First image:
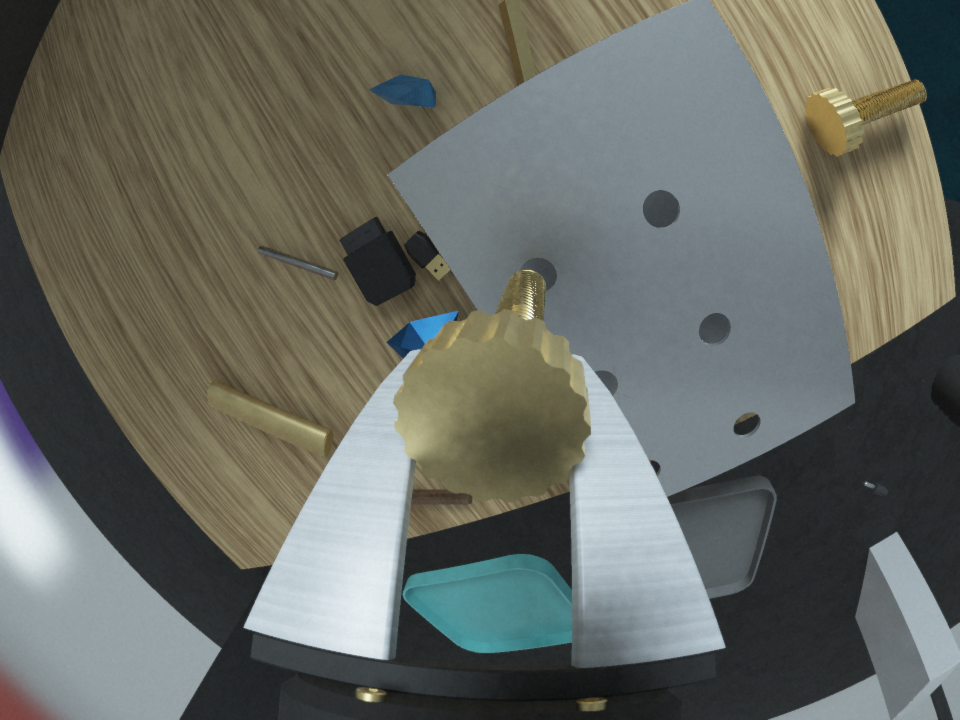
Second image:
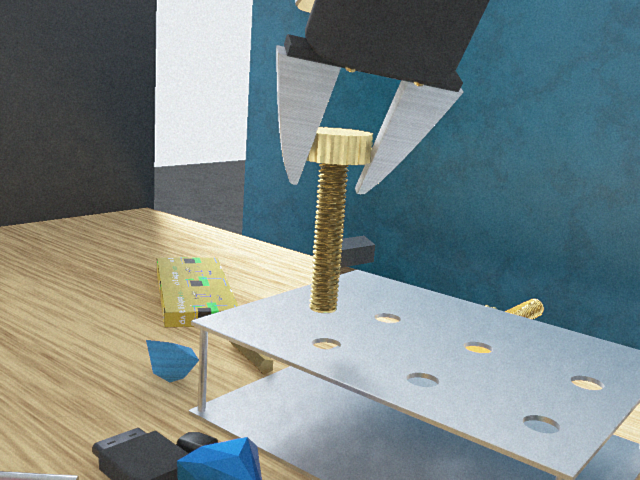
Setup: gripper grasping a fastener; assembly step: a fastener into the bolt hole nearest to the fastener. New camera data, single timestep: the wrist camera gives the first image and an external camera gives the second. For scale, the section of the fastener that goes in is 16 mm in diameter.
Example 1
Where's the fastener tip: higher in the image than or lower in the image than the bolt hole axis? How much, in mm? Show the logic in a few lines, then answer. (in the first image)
Tip at (527,287), bolt hole at (538,276)
Gap along the axis ≈ 20.8 mm
Pushed straight in, it lands at (530,275)
Its miss has a component of 0.4 px up in the image
Scale that way ≈ 2.17 px/mm
Offset = 0.4 / 2.17 = 0.2 mm
So: higher, 0.2 mm

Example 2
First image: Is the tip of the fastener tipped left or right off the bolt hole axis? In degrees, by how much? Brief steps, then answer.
Tip at (527,287)
50 mm back along its center line: (514,335)
If it were straight, that would be at (514,335)
The difference has a component of 0.0 px right
At about 3.45 px/mm, that's 0.0 / 3.45 = 0.0 mm
Its tail end leans asin(0.0 / 50) = 0° that way
So: 0 degrees

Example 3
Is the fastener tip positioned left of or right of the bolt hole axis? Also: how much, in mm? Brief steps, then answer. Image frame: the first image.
Tip at (527,287), bolt hole at (538,276)
Gap along the axis ≈ 20.8 mm
Pushed straight in, it lands at (530,275)
Its miss has a component of 7.6 px left
Scale that way ≈ 2.24 px/mm
Offset = 7.6 / 2.24 = 3.4 mm
So: left, 3.4 mm

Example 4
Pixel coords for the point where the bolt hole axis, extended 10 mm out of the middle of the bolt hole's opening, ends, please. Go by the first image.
(536,281)

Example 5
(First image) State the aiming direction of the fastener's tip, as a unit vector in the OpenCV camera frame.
[0.17, -0.42, 0.89]

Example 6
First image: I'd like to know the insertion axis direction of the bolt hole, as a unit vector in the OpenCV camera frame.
[0.17, -0.42, 0.89]

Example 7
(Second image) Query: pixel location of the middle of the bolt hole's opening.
(326,343)

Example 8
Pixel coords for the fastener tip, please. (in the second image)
(323,308)

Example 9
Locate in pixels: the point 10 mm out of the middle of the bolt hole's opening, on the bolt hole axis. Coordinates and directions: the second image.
(327,327)

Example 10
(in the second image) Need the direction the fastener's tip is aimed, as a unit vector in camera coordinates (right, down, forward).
[-0.07, 0.97, 0.24]

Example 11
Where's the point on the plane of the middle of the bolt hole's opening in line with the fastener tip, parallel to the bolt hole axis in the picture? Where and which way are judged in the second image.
(320,343)
